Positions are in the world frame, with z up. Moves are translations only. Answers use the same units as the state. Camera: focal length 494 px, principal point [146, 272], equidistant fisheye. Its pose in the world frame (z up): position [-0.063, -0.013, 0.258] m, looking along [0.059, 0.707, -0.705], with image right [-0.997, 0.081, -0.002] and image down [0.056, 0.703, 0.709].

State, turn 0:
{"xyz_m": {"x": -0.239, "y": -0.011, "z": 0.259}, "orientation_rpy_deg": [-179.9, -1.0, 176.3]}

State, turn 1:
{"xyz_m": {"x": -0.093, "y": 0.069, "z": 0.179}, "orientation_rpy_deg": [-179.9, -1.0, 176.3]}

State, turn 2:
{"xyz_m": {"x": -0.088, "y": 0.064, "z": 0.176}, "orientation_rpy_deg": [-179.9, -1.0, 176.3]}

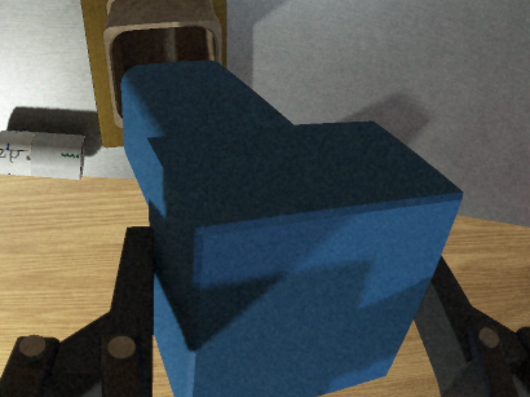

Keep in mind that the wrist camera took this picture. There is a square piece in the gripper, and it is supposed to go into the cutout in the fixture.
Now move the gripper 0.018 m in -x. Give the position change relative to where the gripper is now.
{"x": -0.018, "y": 0.000, "z": 0.000}

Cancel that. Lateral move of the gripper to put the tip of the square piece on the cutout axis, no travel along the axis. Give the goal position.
{"x": -0.086, "y": 0.058, "z": 0.176}
